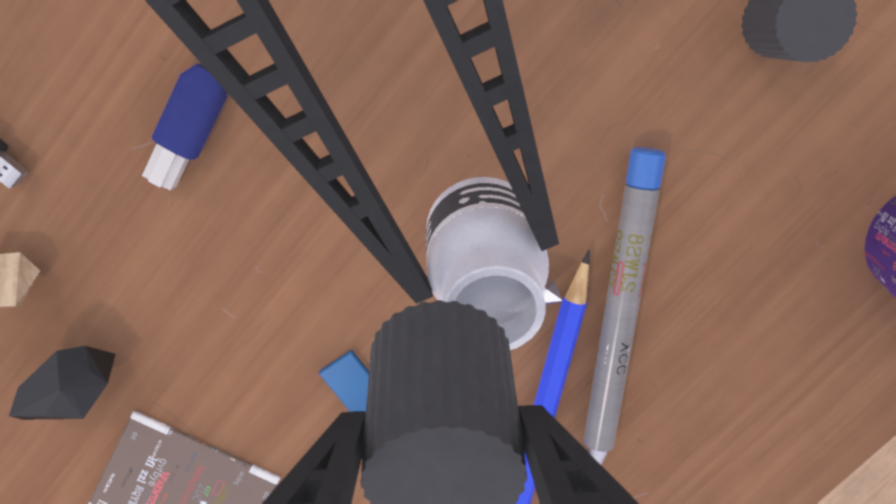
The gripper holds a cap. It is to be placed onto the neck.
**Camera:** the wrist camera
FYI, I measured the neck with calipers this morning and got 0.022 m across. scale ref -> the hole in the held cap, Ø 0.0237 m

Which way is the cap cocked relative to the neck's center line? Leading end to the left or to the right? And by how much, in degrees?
1° right

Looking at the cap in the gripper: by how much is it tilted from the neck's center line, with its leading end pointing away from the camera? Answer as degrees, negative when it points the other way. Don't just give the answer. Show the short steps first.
If it were straight, the cap would be seen about 36° from end-on
It's seen about 44° from end-on
Its back end leans 44 - 36 = 8° further from the camera, so its leading end points nearer to the camera
So: -8

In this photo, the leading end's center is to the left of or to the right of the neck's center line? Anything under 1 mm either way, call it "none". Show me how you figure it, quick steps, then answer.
Leading end at (440, 353), neck at (494, 312)
Gap along the axis ≈ 13.2 mm
Pushed straight on, it lands at (439, 316)
Its miss has a component of 55.5 px to the left
Scale that way ≈ 4.69 px/mm
Offset = 55.5 / 4.69 = 11.8 mm
So: Left
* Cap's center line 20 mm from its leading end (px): (442, 433)
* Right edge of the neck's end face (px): (543, 307)
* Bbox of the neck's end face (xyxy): [445, 269, 543, 352]
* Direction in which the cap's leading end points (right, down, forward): [-0.04, -0.59, 0.81]
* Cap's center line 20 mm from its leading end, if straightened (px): (442, 421)
